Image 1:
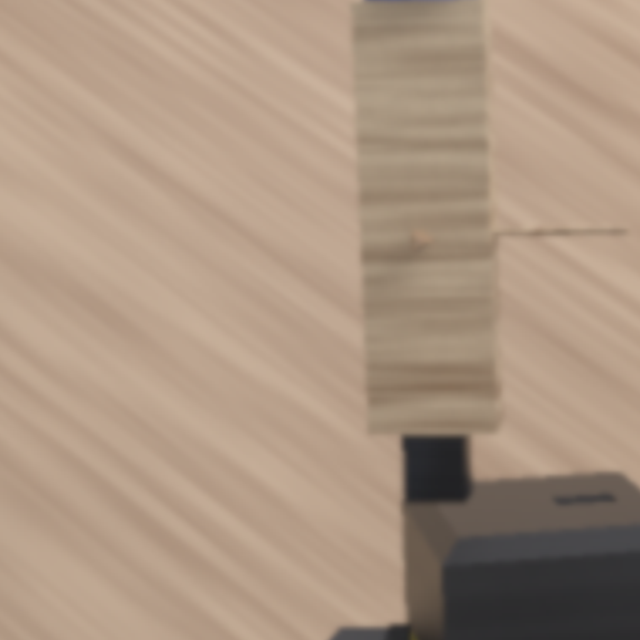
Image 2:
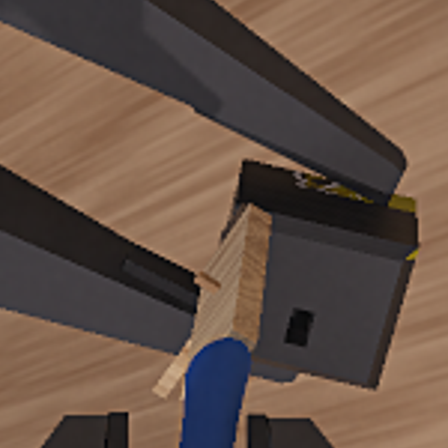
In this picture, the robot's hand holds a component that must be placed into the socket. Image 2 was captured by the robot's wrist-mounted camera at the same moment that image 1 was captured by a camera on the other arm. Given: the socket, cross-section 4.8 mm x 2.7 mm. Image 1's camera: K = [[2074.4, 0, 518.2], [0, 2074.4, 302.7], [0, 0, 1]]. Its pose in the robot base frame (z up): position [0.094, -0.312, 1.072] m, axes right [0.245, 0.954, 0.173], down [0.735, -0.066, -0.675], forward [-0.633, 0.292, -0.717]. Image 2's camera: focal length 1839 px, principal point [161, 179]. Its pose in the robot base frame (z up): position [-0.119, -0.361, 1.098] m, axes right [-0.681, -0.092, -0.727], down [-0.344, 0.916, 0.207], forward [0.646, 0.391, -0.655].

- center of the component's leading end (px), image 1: [438, 499]
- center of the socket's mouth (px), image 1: [584, 499]
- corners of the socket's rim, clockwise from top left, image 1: [550, 497], [610, 493], [618, 500], [557, 505]
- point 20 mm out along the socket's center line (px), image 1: [577, 242]
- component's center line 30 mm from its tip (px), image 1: [423, 77]
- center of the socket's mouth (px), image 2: [299, 327]
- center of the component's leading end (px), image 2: [241, 223]
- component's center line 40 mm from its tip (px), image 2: [214, 395]
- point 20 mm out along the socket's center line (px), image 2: [293, 412]
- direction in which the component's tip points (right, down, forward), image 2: [0.10, -0.38, 0.92]
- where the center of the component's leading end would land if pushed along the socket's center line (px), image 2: [242, 212]
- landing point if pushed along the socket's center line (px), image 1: [440, 540]
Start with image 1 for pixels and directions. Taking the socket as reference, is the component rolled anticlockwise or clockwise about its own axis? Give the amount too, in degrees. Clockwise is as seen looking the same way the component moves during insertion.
clockwise, 20°
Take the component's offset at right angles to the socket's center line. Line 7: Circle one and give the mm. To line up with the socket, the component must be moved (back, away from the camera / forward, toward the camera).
Back, away from the camera, 12 mm
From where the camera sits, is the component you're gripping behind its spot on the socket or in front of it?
In front
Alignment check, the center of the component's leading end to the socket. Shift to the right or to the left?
right
